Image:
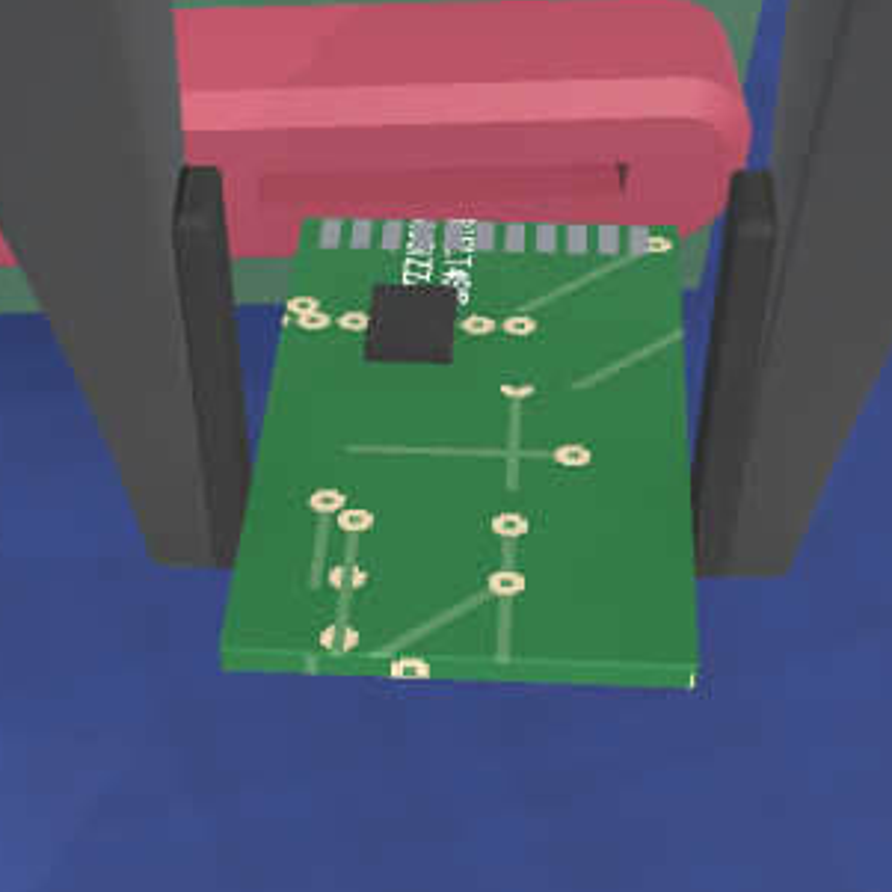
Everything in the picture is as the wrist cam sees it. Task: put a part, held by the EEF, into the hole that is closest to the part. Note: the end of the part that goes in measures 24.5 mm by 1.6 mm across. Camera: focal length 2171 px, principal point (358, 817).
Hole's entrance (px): (443, 185)
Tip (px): (489, 231)
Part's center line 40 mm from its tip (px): (460, 613)
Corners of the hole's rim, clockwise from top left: (257, 173), (628, 162), (623, 196), (258, 207)
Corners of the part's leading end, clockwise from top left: (303, 215), (677, 224), (675, 246), (304, 237)
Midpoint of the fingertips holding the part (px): (468, 548)
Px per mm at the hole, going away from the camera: 11.1
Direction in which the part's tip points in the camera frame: [0.08, -0.70, 0.71]
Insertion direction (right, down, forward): [-0.08, -0.84, 0.54]
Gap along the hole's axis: 10 mm
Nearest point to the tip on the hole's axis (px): (458, 282)
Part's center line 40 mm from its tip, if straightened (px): (572, 727)
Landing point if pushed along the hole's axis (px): (472, 132)

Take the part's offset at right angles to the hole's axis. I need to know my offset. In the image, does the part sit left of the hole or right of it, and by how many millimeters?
Right of it, 3 mm

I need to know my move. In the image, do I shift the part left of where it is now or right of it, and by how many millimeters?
Left of it, 3 mm

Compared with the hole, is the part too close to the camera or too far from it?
Too close

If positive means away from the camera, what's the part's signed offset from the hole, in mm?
-4 mm

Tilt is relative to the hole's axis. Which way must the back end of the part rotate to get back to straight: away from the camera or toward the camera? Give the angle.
Away from the camera, 15°

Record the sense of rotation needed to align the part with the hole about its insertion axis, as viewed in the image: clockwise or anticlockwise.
clockwise

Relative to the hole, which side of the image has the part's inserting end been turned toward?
Right
